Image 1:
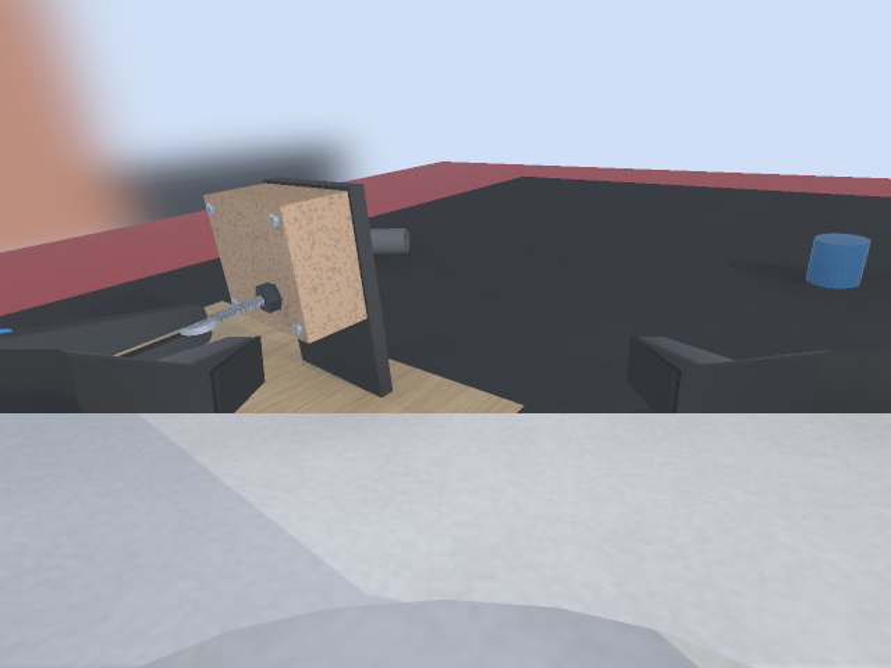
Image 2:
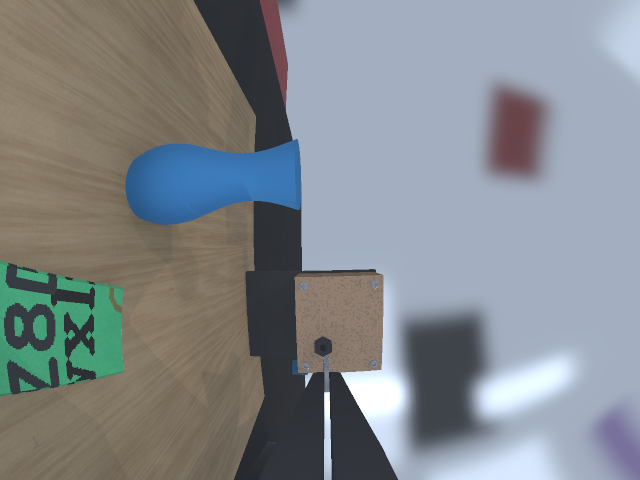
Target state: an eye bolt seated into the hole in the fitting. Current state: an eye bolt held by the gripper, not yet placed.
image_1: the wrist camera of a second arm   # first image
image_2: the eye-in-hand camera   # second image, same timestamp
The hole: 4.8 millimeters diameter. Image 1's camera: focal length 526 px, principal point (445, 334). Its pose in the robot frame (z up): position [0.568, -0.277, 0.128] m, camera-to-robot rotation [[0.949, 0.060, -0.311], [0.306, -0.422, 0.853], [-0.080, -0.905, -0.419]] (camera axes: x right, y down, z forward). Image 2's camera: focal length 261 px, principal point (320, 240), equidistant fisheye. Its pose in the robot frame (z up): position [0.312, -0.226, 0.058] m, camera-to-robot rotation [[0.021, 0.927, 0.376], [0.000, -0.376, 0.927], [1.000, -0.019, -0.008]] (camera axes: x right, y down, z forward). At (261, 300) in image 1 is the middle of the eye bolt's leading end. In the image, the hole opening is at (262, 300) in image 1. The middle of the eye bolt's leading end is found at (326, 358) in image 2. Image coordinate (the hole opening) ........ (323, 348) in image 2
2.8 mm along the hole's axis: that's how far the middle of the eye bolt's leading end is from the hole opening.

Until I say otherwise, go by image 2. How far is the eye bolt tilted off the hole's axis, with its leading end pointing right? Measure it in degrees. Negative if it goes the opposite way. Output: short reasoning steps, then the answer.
Leading end at (326, 358)
30 mm back along its center line: (326, 383)
If it were straight, that would be at (327, 380)
The difference has a component of 0.6 px left
At about 2.01 px/mm, that's 0.6 / 2.01 = 0.3 mm
Its back end leans asin(0.3 / 30) = 1° that way, so its leading end points right
Answer: 1
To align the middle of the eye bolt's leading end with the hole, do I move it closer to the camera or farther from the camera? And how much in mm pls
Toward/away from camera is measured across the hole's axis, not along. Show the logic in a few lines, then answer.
Image 2: leading end at (326, 358), hole at (323, 348)
Image 1: leading end at (261, 300), hole at (262, 300)
Let g be the gap along the axis, d the offset away from image 2's camera, and s the offset to the right in image 2
s ≈ 1.9 mm
In image 2 it looks 6.2 mm out along the axis: 0.35 g + 0.94 d - 0.02 s = 6.2
In image 1 it looks 0.2 mm out along the axis: 0.92 g - 0.38 d - 0.13 s = 0.2
Solving: g = 2.8 mm, d = 5.6 mm
Answer: 5.6 mm closer
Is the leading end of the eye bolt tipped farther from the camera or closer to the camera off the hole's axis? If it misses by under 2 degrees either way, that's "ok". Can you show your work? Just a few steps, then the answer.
If it were straight, the eye bolt would be seen about 23° from end-on
It's seen about 27° from end-on
Its back end leans 27 - 23 = 4° farther from the camera, so its leading end points closer to the camera
Answer: closer
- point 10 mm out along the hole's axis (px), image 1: (239, 308)
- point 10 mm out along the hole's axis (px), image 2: (323, 354)
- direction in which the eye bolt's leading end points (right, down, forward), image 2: [0.02, -0.02, 1.00]
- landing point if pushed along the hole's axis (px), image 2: (326, 356)
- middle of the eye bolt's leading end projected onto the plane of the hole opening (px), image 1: (267, 298)
